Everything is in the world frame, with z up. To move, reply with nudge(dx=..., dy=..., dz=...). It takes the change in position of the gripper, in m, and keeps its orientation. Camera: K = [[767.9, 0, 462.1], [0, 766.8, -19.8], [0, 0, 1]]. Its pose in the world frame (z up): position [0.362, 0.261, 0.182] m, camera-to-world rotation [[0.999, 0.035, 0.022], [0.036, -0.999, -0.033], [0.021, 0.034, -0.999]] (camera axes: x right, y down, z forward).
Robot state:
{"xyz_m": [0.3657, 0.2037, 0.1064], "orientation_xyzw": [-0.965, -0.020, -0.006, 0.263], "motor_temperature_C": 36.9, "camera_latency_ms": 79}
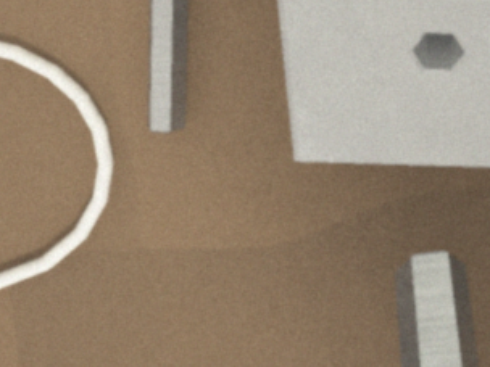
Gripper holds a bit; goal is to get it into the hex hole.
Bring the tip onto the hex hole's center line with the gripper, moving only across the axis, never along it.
nudge(dx=-0.0001, dy=-0.0009, dz=-0.0005)
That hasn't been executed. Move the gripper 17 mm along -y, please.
nudge(dx=0.0000, dy=-0.0170, dz=0.0000)
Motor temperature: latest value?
36.9 C
